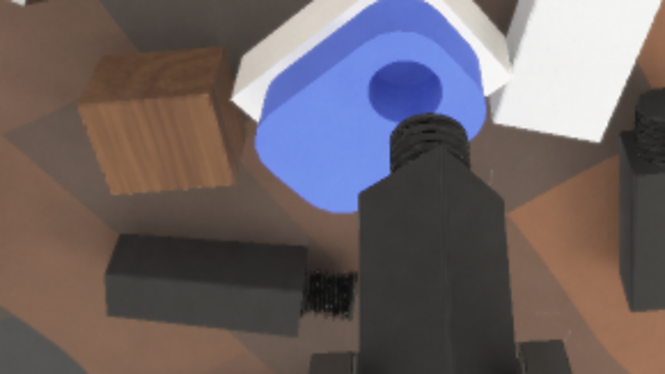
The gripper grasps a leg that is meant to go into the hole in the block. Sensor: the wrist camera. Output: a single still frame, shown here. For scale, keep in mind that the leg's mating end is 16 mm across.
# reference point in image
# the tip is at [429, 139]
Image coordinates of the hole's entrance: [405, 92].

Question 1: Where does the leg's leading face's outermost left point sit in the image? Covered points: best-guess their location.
[392, 140]
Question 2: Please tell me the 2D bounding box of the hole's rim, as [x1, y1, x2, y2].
[367, 60, 442, 123]
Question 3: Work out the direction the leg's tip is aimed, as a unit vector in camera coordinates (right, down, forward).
[-0.06, -0.71, 0.70]
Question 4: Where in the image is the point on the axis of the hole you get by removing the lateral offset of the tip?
[405, 150]
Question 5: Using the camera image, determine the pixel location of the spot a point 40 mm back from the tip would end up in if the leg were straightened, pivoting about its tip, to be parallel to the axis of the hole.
[435, 285]
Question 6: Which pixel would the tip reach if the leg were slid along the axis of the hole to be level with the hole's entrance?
[426, 81]
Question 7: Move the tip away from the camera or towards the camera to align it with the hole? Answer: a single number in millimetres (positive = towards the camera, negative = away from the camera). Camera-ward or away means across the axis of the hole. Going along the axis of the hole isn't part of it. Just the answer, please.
-2.7
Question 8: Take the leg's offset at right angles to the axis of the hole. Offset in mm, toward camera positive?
2.7 mm
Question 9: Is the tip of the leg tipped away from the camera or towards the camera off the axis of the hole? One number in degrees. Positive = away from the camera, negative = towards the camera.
-9
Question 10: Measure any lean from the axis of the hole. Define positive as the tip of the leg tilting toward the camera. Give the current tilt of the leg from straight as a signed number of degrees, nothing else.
9
